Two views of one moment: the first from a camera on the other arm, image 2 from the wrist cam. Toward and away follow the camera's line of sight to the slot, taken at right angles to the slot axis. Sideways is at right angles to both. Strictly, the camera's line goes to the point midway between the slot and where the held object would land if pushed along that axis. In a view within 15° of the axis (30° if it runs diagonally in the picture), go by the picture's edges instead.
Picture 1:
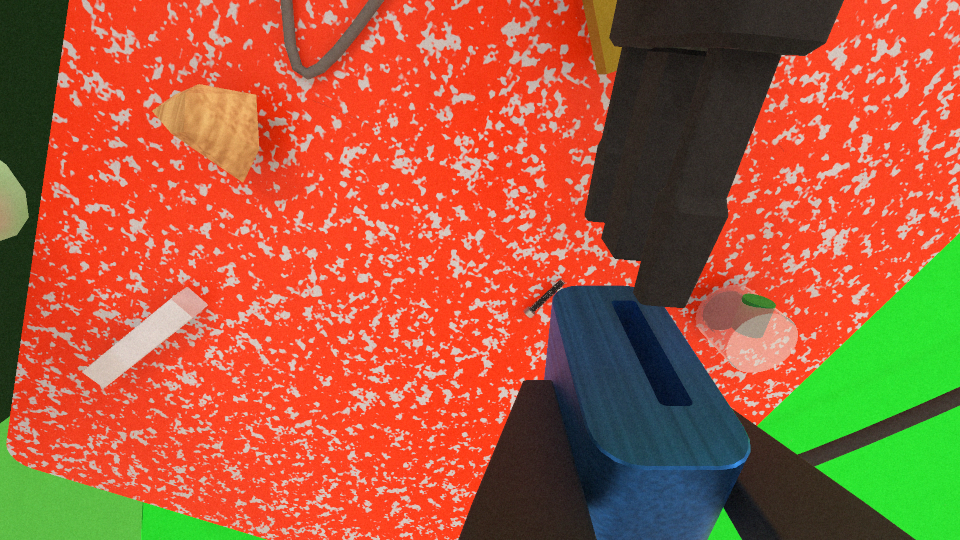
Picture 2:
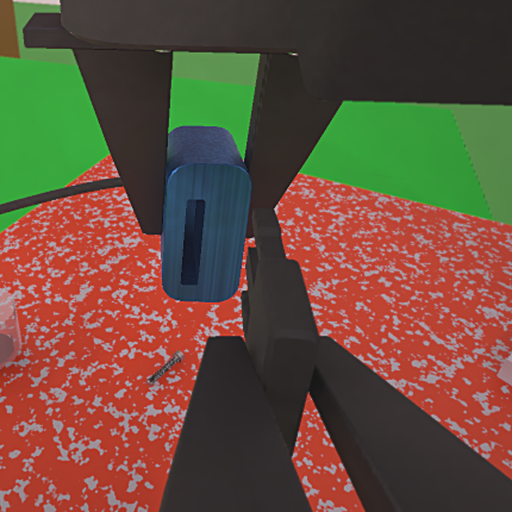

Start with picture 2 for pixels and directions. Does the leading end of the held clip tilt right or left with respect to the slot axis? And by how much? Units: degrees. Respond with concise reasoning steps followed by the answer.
Leading end at (257, 256)
30 mm back along its center line: (269, 336)
If it were straight, that would be at (283, 333)
The difference has a component of 14.4 px left
At about 4.79 px/mm, that's 14.4 / 4.79 = 3.0 mm
Its back end leans asin(3.0 / 30) = 6° that way, so its leading end points right
=> 6 deg right
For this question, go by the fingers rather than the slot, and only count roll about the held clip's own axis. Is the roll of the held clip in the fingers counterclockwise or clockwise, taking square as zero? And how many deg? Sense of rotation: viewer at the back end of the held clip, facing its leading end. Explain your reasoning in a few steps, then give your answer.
Across its leading end, its midline runs from (246, 255) to (267, 257)
Square in the fingers, that would run from (246, 255) to (267, 257)
So it's rolled about 0°
=> 0 deg
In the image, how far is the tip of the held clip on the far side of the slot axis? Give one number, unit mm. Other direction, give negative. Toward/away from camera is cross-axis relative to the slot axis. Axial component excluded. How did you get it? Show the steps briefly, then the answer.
Picture 2: leading end at (257, 256), slot at (192, 244)
Picture 1: leading end at (624, 251), slot at (645, 344)
Let g be the gap along the axis, d the offset away from picture 2's camera, and s the offset to the right in picture 2
s ≈ 17.5 mm
In picture 2 it looks 5.4 mm out along the axis: 0.52 g + 0.85 d - 0.08 s = 5.4
In picture 1 it looks 12.2 mm out along the axis: 0.8 g + 0.44 d - 0.41 s = 12.2
Solving: g = 29.9 mm, d = -10.3 mm
=> -10.3
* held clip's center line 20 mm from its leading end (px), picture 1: (665, 106)
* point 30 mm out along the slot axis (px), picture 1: (679, 211)
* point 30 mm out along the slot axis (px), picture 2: (200, 300)
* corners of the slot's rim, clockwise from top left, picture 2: (186, 199), (205, 199), (197, 285), (180, 284)
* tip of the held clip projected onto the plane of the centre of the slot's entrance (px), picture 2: (239, 206)
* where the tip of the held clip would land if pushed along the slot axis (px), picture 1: (596, 397)
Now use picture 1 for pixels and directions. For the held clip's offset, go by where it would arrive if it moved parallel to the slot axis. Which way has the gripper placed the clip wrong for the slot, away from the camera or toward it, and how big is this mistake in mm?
Toward the camera, 19.2 mm.
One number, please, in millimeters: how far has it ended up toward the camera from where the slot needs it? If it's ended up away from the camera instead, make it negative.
+19.2 mm
